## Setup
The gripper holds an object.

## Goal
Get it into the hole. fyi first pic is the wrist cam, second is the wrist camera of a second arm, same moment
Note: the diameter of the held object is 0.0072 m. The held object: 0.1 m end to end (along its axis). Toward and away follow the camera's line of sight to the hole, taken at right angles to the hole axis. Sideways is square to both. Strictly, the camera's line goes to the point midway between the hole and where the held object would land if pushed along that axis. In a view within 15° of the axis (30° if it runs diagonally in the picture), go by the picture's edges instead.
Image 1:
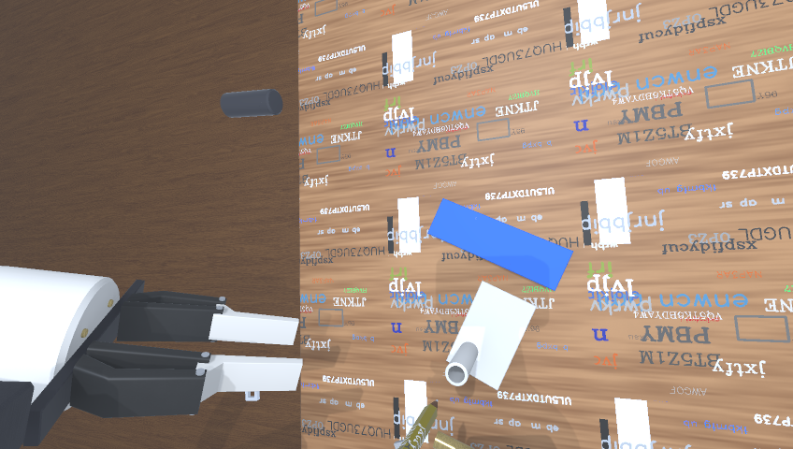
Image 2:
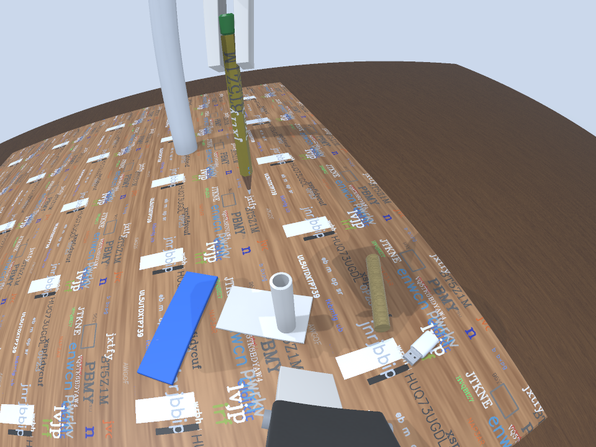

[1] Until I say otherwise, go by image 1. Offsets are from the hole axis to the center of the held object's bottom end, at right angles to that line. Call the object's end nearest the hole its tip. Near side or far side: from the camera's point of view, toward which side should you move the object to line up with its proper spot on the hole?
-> Far side
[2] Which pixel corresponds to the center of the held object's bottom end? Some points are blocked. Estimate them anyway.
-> (437, 400)
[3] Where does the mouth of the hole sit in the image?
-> (456, 374)
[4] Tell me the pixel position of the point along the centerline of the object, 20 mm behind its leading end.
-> (427, 416)
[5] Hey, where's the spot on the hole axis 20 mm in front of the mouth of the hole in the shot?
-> (451, 383)
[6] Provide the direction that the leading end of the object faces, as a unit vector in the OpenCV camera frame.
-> [0.34, 0.08, 0.94]
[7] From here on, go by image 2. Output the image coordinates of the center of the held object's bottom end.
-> (249, 193)
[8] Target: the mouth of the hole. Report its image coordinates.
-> (280, 280)
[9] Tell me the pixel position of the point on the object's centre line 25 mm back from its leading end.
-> (243, 156)
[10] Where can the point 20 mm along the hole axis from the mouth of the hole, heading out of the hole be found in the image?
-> (278, 262)
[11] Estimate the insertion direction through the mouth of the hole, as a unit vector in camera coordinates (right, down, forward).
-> [0.04, 0.75, 0.66]
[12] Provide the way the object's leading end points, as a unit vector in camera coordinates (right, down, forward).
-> [0.04, 0.75, 0.66]
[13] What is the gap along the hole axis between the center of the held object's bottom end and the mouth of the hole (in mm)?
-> 79.1 mm
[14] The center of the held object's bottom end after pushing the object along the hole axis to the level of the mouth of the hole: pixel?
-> (264, 280)
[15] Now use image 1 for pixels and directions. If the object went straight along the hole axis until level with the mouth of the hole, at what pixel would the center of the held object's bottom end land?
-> (461, 358)
